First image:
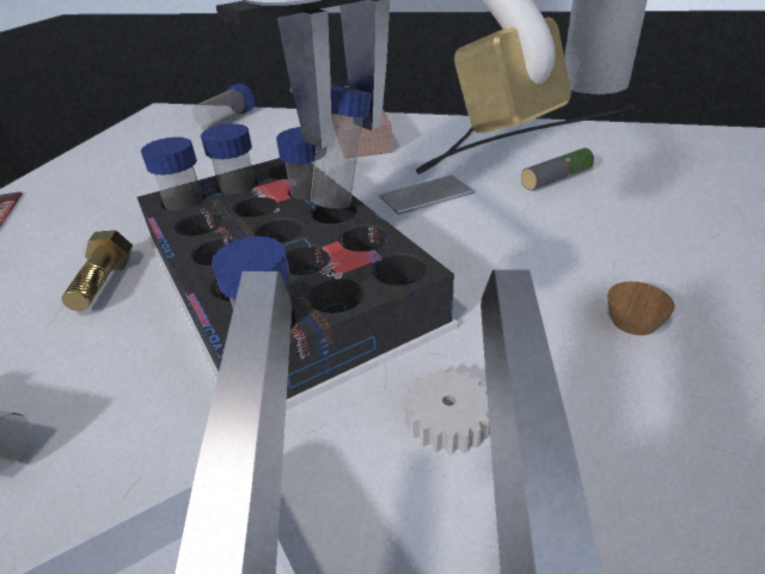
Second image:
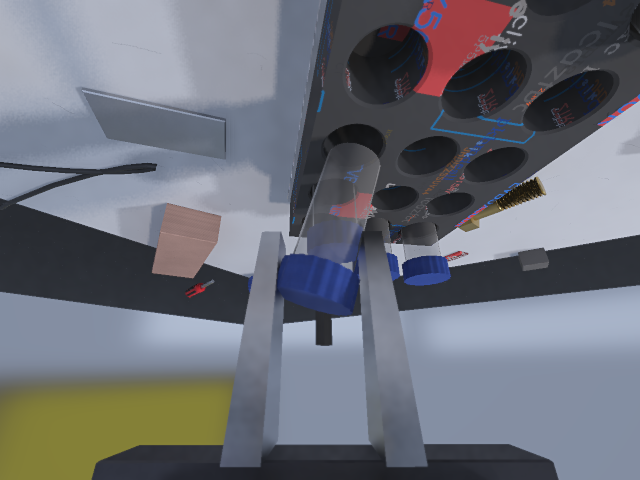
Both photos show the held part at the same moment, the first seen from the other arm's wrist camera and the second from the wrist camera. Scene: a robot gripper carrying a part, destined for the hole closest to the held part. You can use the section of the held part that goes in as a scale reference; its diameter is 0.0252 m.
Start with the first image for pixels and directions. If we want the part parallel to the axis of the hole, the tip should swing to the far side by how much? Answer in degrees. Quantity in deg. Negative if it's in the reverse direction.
10

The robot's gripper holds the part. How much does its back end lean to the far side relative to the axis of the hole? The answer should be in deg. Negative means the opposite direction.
10

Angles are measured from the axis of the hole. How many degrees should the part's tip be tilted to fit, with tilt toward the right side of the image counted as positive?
14°

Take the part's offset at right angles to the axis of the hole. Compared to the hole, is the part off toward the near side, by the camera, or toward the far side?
Toward the far side, 1.9 mm.

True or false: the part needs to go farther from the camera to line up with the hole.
False
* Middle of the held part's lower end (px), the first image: [330, 203]
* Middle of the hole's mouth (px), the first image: [334, 211]
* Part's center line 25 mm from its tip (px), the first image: [335, 164]
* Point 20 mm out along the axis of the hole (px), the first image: [330, 182]
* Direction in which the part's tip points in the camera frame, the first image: [-0.16, 0.89, 0.43]
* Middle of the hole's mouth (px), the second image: [353, 149]
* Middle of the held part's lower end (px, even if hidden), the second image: [353, 161]
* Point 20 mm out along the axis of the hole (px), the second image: [356, 184]
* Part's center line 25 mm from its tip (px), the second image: [340, 205]
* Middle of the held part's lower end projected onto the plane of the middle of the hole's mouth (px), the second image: [353, 153]
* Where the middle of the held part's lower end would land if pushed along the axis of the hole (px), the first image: [331, 210]
